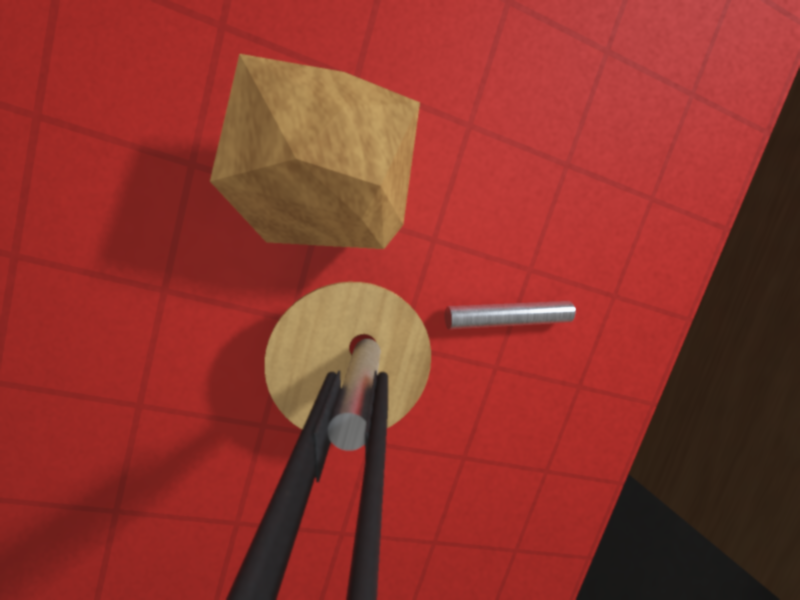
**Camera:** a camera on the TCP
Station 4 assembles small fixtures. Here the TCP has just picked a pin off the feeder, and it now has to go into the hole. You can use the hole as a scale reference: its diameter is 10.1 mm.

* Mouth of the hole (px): [363, 347]
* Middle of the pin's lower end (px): [367, 351]
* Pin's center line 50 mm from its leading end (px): [350, 422]
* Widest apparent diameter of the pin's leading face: 26 px
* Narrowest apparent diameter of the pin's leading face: 25 px
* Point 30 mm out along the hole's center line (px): [376, 381]
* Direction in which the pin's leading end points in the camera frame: [0.00, -0.21, 0.98]
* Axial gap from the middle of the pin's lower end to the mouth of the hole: 1.2 mm
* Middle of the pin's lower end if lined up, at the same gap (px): [363, 348]
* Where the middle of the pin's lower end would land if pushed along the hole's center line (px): [366, 350]
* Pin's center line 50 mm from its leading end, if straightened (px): [396, 421]
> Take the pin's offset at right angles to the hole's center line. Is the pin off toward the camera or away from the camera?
away from the camera
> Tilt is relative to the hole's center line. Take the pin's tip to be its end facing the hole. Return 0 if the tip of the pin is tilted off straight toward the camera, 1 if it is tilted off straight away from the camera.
1
